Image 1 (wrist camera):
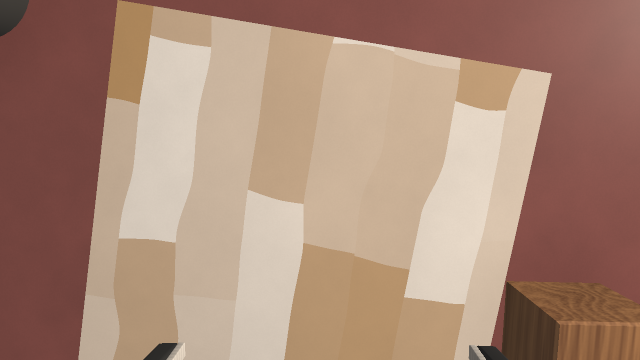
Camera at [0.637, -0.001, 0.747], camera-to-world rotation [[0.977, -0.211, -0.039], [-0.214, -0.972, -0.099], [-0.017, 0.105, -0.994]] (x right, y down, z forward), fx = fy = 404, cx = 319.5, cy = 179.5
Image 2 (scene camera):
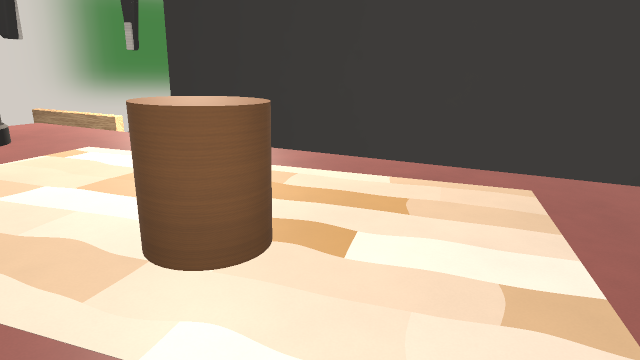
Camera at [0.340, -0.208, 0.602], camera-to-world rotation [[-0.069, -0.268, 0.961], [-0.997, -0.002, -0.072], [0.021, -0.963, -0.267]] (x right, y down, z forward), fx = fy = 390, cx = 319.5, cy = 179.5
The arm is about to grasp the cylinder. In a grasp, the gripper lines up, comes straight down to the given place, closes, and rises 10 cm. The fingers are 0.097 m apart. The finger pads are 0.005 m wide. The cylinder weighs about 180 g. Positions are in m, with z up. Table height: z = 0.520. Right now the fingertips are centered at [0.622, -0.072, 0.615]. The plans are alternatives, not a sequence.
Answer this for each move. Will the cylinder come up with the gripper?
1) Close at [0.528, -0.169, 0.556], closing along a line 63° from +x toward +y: Yes
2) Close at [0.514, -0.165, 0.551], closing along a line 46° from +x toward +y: Yes
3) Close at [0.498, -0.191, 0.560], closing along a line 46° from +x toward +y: No
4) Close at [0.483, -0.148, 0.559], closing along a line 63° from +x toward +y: No
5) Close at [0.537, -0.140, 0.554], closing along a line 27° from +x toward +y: No
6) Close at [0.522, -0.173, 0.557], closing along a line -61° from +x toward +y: Yes
